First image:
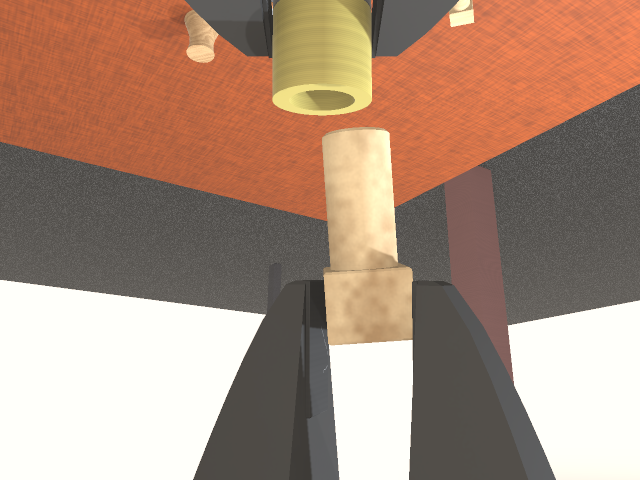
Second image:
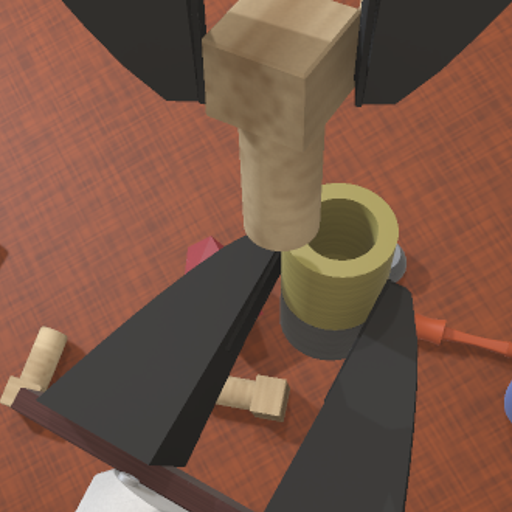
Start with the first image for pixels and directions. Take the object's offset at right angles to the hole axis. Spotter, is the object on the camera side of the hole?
Yes

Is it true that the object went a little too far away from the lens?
No

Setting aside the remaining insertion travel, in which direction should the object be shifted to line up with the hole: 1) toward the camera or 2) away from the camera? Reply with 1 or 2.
2

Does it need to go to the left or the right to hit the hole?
left

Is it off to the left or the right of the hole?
right

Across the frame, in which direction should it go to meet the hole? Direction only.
left

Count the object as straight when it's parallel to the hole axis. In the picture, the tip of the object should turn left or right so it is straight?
right

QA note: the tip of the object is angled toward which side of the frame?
Left

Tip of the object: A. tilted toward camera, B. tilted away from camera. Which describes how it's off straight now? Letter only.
A

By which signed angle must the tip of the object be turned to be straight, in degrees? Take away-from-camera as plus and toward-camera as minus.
+5°
